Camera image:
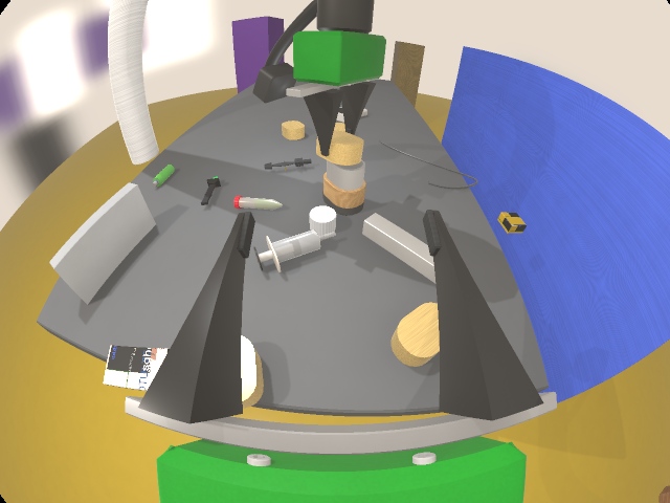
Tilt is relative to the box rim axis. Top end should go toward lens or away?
toward
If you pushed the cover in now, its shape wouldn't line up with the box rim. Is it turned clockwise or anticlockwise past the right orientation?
It's turned anticlockwise past it.
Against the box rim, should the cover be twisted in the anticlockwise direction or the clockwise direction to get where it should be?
clockwise
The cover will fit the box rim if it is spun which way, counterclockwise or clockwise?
clockwise
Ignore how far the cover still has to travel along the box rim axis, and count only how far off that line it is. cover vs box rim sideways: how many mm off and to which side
8.6 mm, left
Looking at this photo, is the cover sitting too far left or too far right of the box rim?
It's sitting too far left.
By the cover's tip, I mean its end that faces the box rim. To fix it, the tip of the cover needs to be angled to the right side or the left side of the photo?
It needs to be angled to the right side.
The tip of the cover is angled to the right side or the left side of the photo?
It is angled to the left side.
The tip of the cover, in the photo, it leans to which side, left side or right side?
left
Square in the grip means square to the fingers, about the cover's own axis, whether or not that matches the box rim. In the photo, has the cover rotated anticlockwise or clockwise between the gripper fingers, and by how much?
It has rotated 15° clockwise between the fingers.
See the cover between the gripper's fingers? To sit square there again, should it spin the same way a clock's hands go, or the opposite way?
It should spin the opposite way to a clock's hands, by 15°.
